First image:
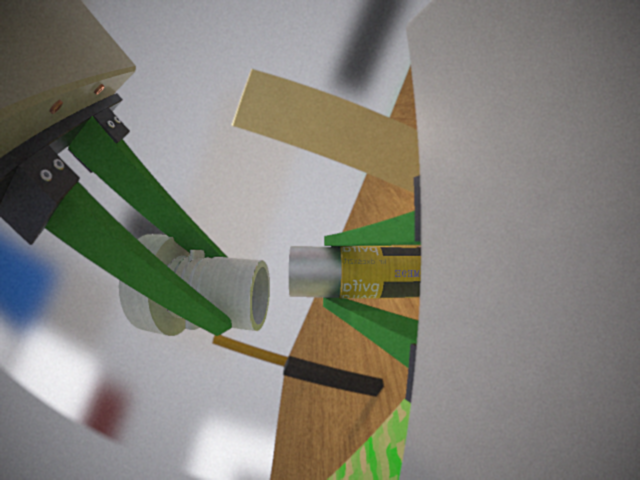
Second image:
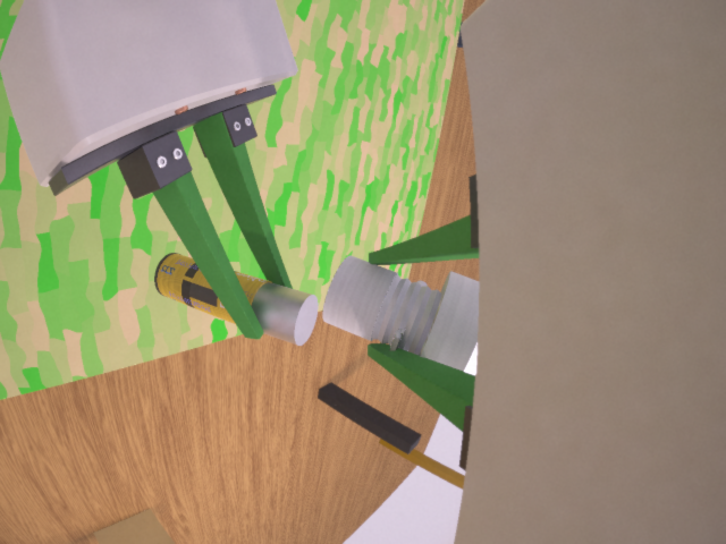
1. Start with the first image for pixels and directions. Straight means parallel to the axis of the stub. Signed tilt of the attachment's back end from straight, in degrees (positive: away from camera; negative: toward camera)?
+7°
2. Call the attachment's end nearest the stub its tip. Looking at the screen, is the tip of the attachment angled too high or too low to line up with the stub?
Too low
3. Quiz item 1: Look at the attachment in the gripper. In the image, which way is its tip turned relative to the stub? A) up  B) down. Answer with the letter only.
B
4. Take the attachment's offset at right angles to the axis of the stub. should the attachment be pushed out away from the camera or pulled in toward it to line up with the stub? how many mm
pushed out away from the camera, 14.6 mm
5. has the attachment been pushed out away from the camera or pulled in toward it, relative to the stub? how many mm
pulled in toward the camera, 14.6 mm
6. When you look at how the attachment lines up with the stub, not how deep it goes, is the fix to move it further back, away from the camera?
Yes
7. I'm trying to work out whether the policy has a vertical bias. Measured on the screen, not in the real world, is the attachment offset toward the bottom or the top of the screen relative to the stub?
Bottom
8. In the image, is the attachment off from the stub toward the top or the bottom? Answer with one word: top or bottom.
bottom
